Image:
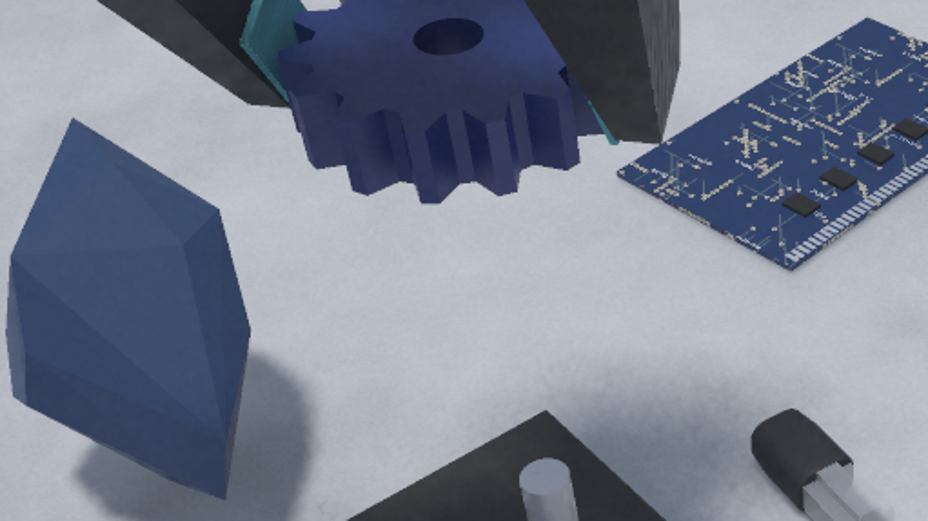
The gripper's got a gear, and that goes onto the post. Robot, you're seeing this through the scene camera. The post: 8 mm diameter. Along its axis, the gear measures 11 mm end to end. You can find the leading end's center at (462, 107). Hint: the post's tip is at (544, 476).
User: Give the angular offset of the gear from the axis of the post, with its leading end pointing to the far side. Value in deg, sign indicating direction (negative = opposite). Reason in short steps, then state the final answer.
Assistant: Leading end at (462, 107)
10 mm back along its center line: (449, 41)
If it were straight, that would be at (448, 41)
The difference has a component of 0.4 px to the near side
At about 4.0 px/mm, that's 0.4 / 4.0 = 0.1 mm
Its tail end leans asin(0.1 / 10) = 1° that way, so its leading end points to the far side
=> 1
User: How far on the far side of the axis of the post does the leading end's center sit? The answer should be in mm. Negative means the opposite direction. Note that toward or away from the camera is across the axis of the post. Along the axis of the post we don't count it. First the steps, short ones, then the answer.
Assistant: Leading end at (462, 107), post at (544, 476)
Gap along the axis ≈ 68.5 mm
Pushed straight on, it lands at (537, 466)
Its miss has a component of 10.9 px to the far side
Scale that way ≈ 4.39 px/mm
Offset = 10.9 / 4.39 = 2.5 mm
=> 2.5
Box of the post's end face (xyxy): [519, 458, 569, 494]
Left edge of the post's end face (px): (519, 481)
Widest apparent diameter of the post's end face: 51 px
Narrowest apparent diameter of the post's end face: 35 px
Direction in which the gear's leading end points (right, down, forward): [0.00, 0.73, 0.68]
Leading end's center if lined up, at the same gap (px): (469, 116)
